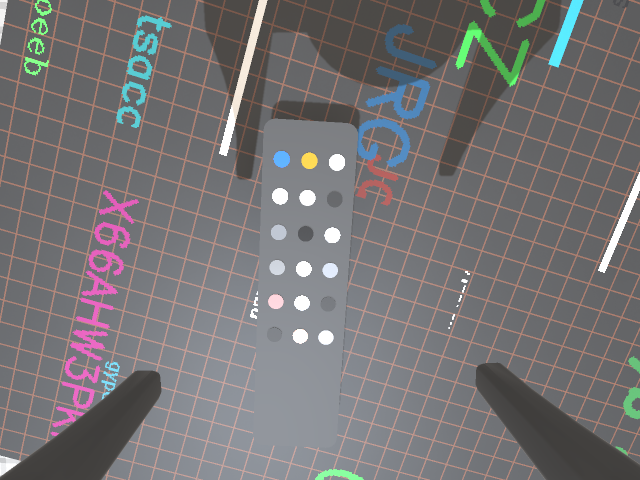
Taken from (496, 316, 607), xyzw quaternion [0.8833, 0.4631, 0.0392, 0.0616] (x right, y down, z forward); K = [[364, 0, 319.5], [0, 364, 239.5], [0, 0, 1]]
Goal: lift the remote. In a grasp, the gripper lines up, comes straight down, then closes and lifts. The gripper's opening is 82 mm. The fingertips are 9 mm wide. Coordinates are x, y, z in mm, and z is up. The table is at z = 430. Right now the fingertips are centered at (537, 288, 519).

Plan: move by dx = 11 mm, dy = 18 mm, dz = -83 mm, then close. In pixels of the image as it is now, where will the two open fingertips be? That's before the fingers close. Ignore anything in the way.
(277, 289) and (445, 285)

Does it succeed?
No

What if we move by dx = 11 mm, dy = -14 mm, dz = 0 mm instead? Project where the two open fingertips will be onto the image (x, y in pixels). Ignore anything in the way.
(145, 442) and (452, 435)

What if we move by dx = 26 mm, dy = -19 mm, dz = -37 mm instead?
(205, 409) and (424, 404)
